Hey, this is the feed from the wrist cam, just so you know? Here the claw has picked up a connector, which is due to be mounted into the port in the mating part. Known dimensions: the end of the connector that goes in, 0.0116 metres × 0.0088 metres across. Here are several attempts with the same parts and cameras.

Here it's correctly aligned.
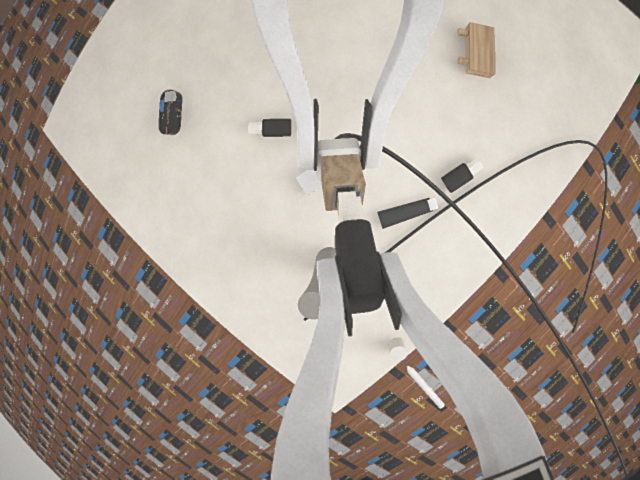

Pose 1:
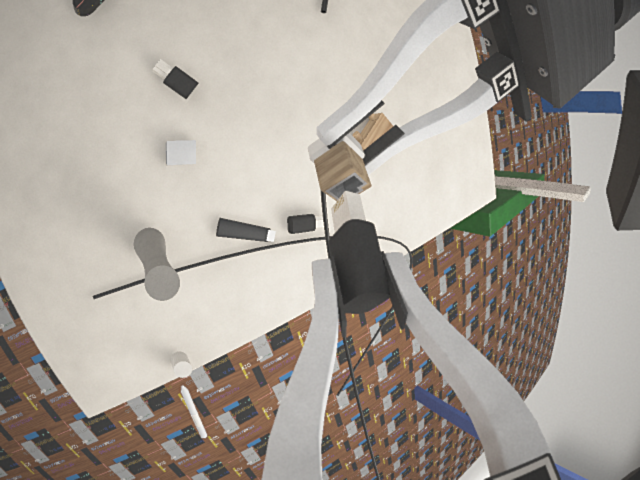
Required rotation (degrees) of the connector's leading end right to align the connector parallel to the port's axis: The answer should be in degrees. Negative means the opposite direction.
-3
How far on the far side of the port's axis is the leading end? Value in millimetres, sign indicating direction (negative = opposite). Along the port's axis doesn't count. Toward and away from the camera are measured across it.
0.9
